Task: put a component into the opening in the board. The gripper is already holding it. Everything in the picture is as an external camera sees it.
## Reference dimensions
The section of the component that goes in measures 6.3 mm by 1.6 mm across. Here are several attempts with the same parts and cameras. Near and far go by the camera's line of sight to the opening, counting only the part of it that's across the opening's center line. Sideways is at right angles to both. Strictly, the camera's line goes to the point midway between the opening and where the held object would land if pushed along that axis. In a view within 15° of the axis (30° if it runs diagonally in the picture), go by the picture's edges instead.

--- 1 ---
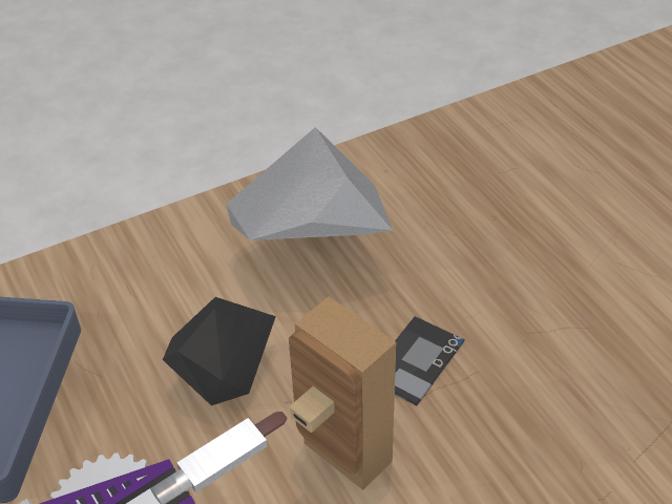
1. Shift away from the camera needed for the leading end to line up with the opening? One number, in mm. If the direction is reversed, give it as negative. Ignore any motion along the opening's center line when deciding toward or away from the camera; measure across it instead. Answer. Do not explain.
9

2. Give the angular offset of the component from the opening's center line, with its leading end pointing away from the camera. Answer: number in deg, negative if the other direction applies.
-5
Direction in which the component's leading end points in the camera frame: [0.79, -0.45, 0.42]
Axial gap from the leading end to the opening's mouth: 8 mm

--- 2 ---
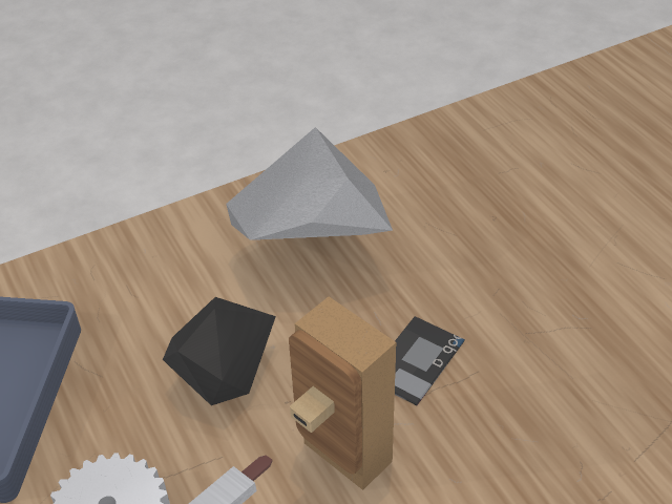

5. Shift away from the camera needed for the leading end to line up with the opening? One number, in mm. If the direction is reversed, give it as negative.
1

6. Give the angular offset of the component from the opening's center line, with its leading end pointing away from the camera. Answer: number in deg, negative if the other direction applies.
2
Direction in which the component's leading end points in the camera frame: [0.68, -0.50, 0.53]
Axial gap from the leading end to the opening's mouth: 21 mm

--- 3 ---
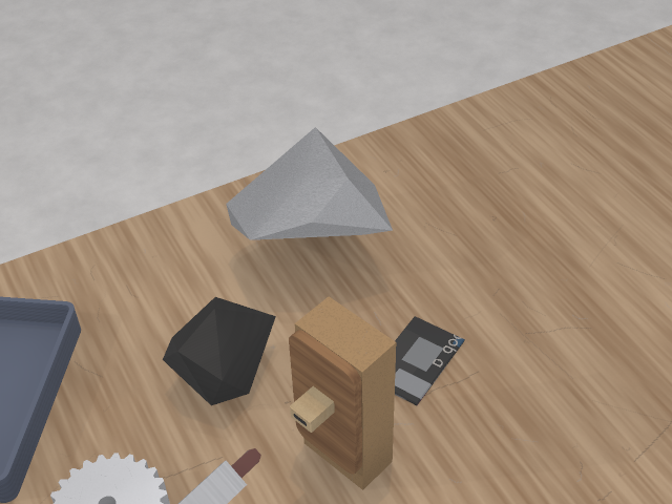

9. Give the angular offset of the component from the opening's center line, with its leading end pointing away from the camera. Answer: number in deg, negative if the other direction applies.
1
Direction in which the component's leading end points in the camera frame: [0.65, -0.54, 0.53]
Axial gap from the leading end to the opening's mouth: 23 mm

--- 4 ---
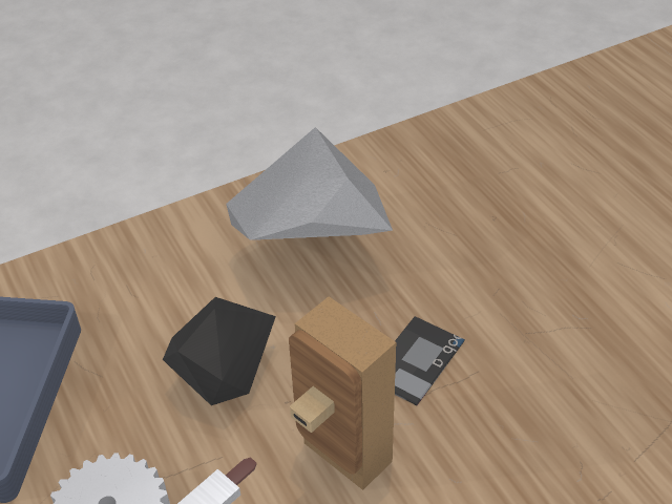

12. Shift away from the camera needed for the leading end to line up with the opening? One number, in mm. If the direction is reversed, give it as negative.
0

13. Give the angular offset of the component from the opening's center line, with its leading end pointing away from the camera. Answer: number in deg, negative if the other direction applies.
0
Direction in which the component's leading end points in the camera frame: [0.68, -0.53, 0.51]
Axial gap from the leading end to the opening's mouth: 26 mm

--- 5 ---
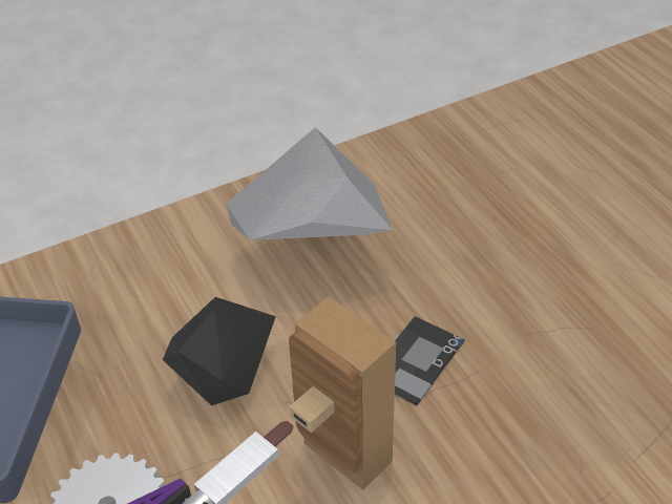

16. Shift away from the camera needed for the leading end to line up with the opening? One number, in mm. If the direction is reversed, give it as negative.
1

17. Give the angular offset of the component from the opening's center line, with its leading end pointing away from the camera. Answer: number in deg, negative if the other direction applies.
0
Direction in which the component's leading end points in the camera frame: [0.68, -0.52, 0.52]
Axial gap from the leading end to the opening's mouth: 5 mm

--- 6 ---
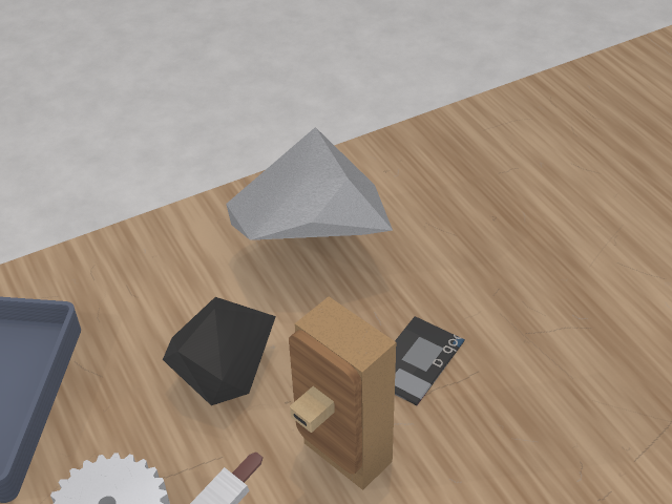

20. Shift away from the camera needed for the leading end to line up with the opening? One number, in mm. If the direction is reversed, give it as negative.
0

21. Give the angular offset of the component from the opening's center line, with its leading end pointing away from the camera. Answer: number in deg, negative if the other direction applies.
-7
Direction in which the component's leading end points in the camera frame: [0.65, -0.64, 0.41]
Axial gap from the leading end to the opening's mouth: 23 mm

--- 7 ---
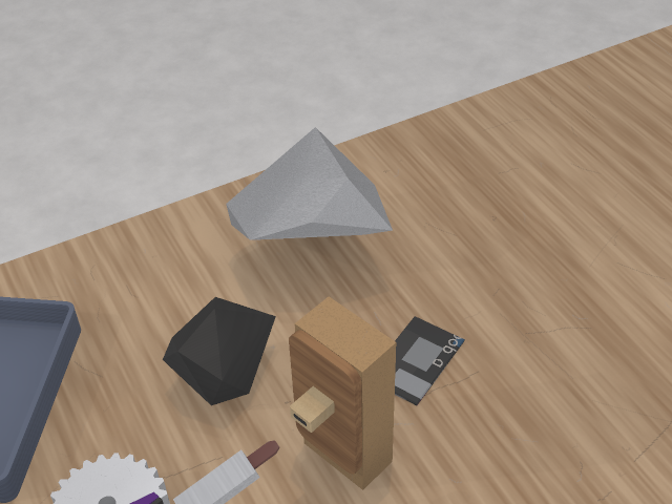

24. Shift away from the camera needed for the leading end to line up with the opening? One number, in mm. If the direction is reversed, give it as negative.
1

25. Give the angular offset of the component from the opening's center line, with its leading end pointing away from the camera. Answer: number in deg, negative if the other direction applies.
-21
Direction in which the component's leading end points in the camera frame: [0.81, -0.57, 0.16]
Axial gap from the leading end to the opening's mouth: 15 mm

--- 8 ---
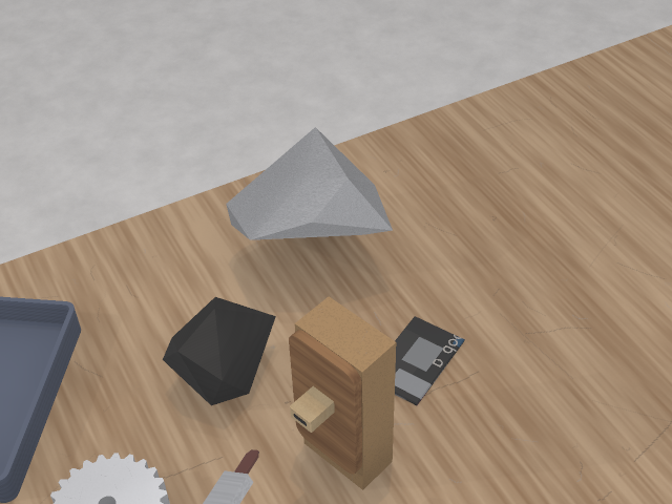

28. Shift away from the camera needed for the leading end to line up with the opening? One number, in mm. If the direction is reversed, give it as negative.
-4

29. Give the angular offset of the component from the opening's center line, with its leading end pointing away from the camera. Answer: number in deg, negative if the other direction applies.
7
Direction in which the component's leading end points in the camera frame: [0.44, -0.65, 0.62]
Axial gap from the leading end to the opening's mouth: 22 mm
